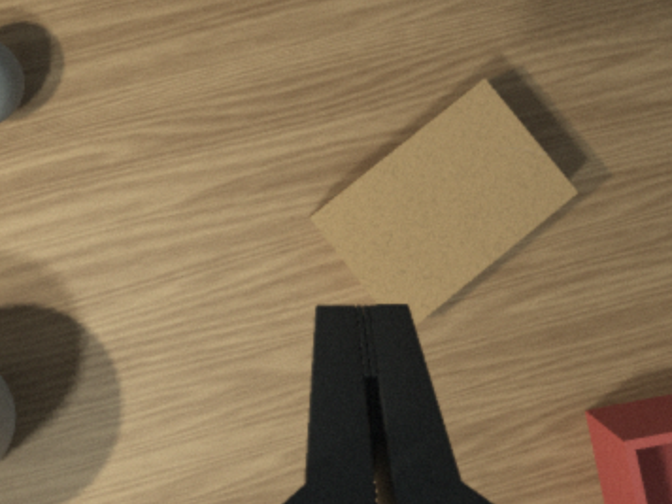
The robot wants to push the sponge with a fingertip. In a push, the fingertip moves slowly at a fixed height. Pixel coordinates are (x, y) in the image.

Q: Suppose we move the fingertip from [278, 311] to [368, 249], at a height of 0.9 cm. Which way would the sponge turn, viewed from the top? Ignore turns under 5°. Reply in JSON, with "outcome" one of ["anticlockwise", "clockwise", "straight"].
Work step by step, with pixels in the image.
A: In the image, it goes mostly right.
The center of mass is at [438, 204].
The push's line passes through the center of mass.
Pushing right, through the center of mass, slides it with almost no turn.
Answer: {"outcome": "straight"}
